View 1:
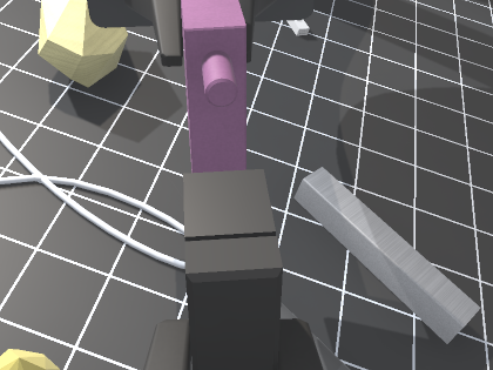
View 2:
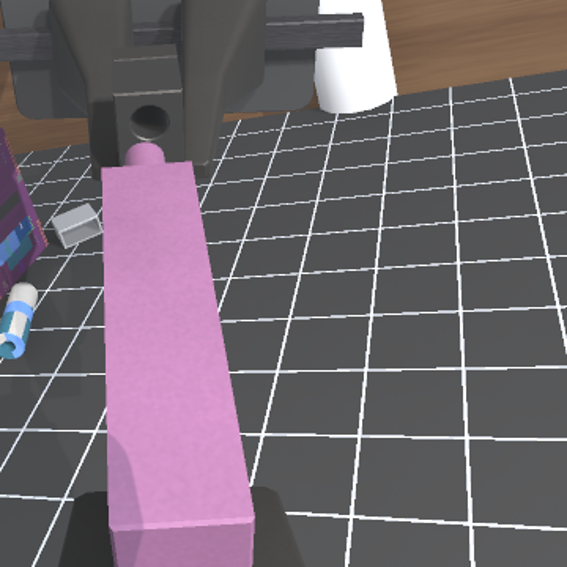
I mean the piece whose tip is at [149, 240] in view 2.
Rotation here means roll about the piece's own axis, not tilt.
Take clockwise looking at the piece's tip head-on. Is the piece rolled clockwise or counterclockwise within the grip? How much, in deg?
0°
